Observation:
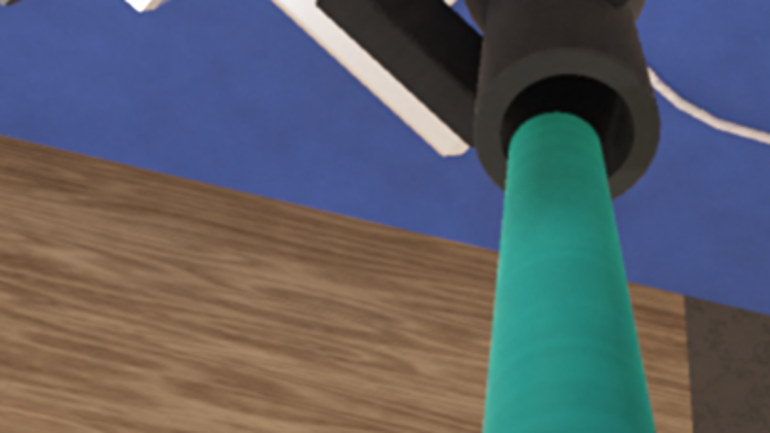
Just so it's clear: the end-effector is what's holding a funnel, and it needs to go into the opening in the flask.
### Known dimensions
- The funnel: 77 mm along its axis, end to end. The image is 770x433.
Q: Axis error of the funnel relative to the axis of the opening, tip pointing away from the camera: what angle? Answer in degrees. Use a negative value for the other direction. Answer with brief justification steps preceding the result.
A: If it were straight, the funnel would be seen about 33° from end-on
It's seen about 33° from end-on
Its back end leans 33 - 33 = 0°
Answer: 0
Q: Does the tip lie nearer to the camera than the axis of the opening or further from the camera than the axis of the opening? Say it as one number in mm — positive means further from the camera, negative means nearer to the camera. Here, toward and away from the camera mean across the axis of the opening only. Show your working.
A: Tip at (555, 153), opening at (567, 134)
Gap along the axis ≈ 2.2 mm
Pushed straight in, it lands at (554, 142)
Its miss has a component of 7.6 px further from the camera
Scale that way ≈ 7.31 px/mm
Offset = 7.6 / 7.31 = 1.0 mm
Answer: 1.0
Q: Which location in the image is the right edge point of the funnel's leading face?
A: (600, 149)
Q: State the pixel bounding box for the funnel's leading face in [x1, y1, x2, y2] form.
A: [509, 113, 600, 191]
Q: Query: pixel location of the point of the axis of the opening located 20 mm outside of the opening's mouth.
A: (575, 244)
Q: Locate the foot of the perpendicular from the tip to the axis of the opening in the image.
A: (568, 144)
